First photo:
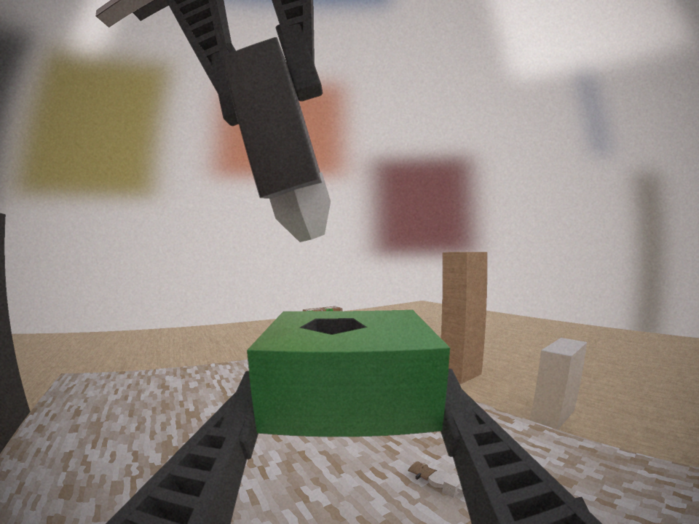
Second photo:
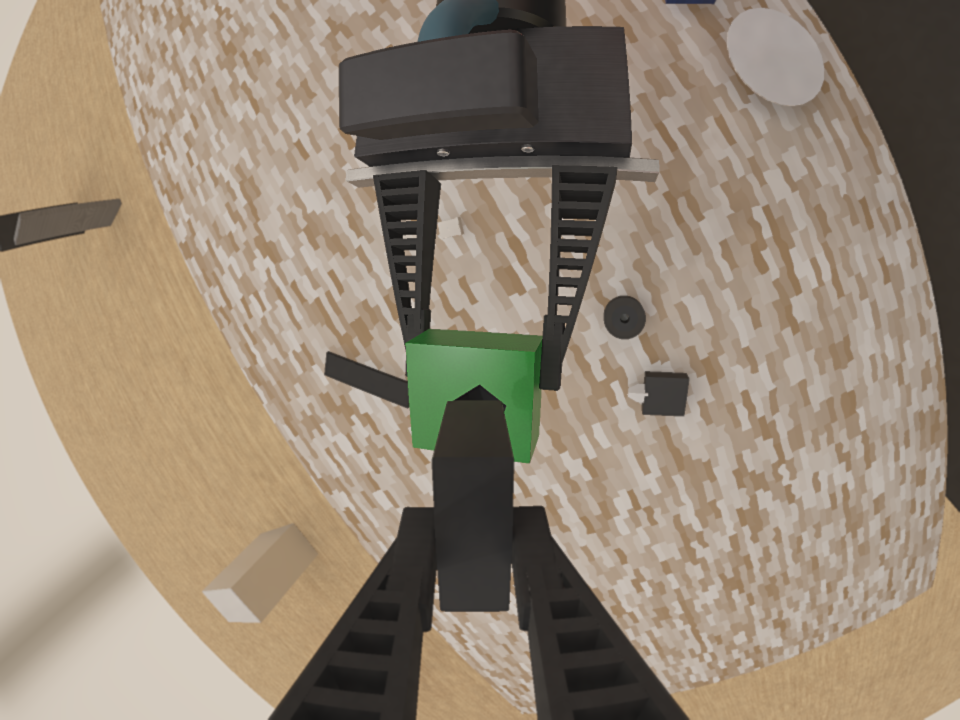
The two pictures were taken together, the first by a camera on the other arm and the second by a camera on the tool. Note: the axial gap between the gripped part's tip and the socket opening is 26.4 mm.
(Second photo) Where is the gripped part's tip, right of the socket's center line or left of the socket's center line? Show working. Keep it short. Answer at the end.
Tip at [475, 446], socket at [479, 411]
Gap along the axis ≈ 26.4 mm
Pushed straight in, it lands at [495, 413]
Its miss has a component of 15.4 px right
Scale that way ≈ 2.64 px/mm
Offset = 15.4 / 2.64 = 5.8 mm
Final answer: Right
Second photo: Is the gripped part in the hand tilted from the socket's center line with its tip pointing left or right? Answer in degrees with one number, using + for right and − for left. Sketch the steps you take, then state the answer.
Tip at [475, 446]
50 mm back along its center line: [473, 531]
If it were straight, that would be at [411, 549]
The difference has a component of 61.3 px right
At about 4.53 px/mm, that's 61.3 / 4.53 = 13.5 mm
Its tail end leans asin(13.5 / 50) = 16° that way, so its tip points left
Final answer: -16
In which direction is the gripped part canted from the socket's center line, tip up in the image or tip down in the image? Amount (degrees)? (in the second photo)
Down, 8°
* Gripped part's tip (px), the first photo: [312, 238]
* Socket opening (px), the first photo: [333, 324]
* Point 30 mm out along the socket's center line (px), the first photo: [331, 225]
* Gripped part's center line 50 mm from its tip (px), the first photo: [267, 84]
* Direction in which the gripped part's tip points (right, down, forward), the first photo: [0.28, 0.94, 0.21]
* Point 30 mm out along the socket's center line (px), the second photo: [453, 449]
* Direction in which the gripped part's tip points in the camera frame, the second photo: [0.00, -0.18, 0.98]
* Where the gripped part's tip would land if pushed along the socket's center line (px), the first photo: [314, 324]
